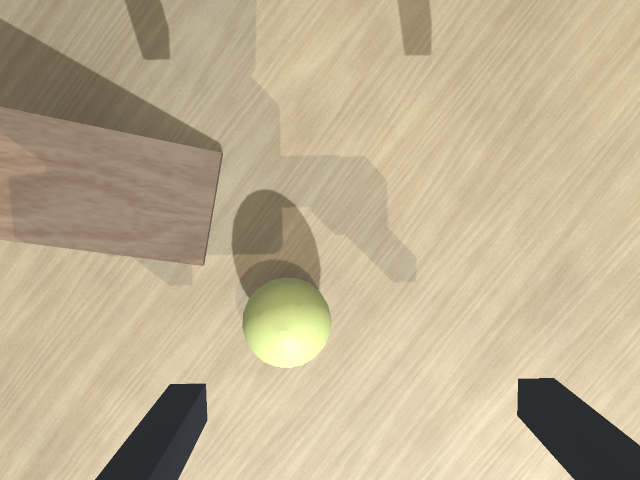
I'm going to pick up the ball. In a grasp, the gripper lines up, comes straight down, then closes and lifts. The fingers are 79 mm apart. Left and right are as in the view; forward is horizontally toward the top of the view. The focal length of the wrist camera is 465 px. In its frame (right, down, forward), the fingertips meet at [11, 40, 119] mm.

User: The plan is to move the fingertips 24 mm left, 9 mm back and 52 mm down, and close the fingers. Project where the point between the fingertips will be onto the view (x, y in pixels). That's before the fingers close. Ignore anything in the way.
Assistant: [284, 358]

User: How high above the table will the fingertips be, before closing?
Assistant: 24 mm

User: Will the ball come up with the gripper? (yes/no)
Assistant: no
